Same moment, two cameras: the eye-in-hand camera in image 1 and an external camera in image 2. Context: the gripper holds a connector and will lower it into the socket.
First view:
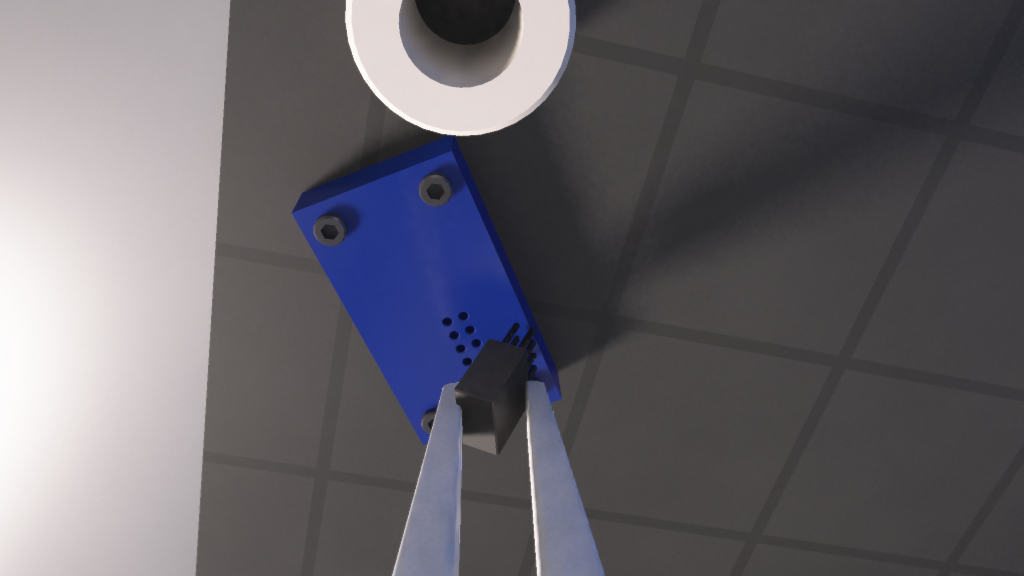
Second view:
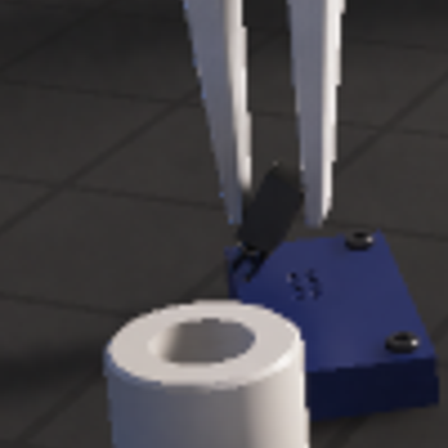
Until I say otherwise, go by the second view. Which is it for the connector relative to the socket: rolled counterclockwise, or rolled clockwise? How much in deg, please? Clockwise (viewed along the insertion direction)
Clockwise, 21°
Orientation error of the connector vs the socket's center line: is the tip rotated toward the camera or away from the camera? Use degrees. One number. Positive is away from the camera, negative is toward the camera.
-4
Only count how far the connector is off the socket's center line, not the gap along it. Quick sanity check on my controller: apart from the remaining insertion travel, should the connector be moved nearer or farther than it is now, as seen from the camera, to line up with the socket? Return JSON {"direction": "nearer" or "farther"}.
{"direction": "nearer"}
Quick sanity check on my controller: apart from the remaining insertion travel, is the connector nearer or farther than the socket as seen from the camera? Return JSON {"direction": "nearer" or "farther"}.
{"direction": "farther"}
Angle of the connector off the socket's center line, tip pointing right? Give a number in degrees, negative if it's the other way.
-29
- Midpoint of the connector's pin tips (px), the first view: (525, 346)
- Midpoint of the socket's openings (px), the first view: (465, 339)
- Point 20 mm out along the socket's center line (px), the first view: (463, 397)
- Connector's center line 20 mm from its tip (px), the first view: (482, 414)
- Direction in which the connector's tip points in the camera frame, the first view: [0.42, -0.59, 0.69]
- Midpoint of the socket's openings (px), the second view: (304, 284)
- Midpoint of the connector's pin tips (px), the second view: (243, 270)
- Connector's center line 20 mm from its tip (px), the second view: (287, 184)
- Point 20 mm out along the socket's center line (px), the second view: (298, 191)
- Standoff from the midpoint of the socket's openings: 2.2 mm
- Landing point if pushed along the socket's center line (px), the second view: (244, 281)
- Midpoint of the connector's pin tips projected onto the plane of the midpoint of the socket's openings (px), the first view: (525, 340)
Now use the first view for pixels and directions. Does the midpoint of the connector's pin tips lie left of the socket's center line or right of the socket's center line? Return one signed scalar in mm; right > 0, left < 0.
12.3
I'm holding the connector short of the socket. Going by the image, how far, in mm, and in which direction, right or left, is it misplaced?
12.3 mm, right
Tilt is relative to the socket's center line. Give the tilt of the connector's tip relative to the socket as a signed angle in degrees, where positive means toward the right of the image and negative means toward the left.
+27°
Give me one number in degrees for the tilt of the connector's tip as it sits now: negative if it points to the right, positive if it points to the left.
-27°
